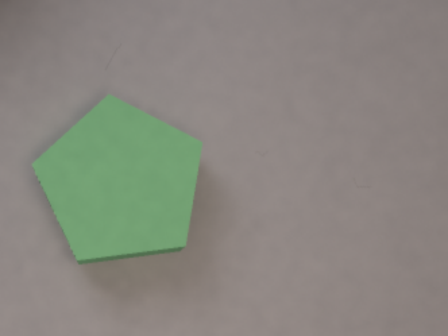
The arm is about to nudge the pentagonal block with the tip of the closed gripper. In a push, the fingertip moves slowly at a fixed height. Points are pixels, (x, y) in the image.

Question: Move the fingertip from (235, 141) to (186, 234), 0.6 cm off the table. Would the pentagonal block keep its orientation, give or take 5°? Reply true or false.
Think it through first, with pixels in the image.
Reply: In the image, it goes mostly down.
The center of mass is at (120, 185).
The push's line passes right of the center of mass.
Pushing down, right of the center of mass, turns it clockwise.
Answer: false
